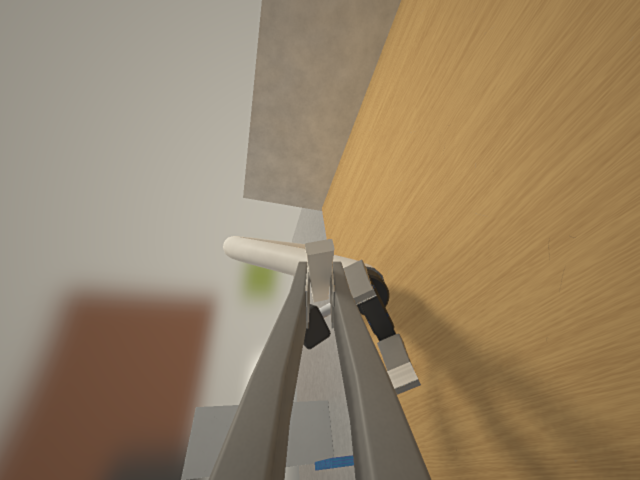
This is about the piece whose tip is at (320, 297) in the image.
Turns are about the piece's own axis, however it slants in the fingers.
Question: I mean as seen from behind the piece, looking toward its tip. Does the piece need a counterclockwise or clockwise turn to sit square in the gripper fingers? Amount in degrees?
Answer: 11° clockwise
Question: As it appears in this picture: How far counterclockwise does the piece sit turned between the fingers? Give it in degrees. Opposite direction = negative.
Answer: 11
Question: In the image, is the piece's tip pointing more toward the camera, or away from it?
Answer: Away
